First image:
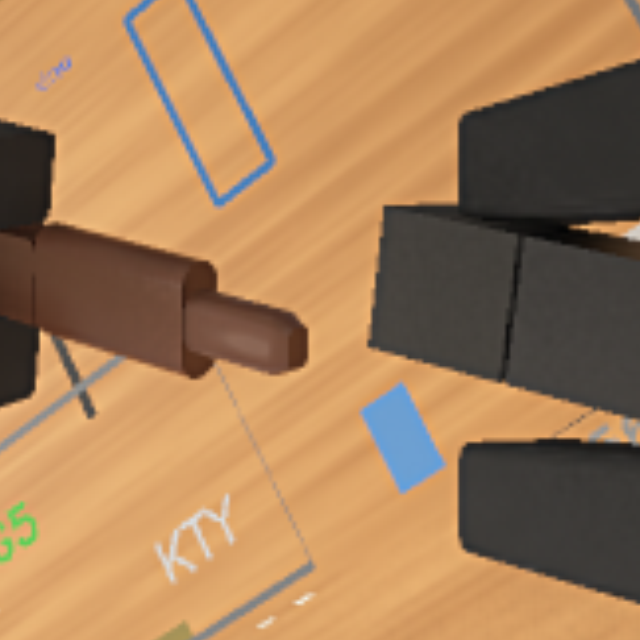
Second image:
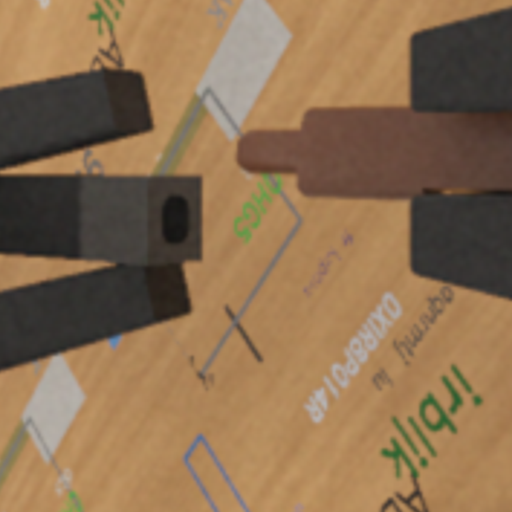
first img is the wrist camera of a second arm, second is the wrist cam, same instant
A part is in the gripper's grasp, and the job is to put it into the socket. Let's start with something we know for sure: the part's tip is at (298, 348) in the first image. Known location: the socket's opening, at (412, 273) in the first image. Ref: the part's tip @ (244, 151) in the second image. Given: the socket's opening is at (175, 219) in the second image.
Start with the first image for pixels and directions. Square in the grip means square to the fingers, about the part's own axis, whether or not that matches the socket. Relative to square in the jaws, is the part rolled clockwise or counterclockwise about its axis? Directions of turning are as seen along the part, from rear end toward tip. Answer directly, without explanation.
Clockwise
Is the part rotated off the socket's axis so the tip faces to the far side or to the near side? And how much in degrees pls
Far side, 1°
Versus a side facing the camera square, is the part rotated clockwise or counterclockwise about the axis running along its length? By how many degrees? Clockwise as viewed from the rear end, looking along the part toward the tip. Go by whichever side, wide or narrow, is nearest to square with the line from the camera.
Clockwise, 23°
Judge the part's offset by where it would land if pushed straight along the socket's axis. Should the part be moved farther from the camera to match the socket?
No
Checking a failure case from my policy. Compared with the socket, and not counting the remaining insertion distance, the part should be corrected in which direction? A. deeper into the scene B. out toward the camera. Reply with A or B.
B
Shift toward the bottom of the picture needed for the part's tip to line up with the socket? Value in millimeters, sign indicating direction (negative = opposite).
-6.6
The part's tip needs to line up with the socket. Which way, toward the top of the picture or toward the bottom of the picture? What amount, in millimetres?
Up, 6.6 mm
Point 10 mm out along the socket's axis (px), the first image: (294, 245)
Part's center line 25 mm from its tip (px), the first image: (43, 275)
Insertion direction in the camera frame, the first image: [0.77, 0.21, -0.60]
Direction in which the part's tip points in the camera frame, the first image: [0.78, 0.22, -0.59]
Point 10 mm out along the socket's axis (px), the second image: (245, 222)
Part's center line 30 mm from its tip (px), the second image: (493, 153)
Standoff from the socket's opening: 9.2 mm
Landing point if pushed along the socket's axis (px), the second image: (180, 152)
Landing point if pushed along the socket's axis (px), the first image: (406, 378)
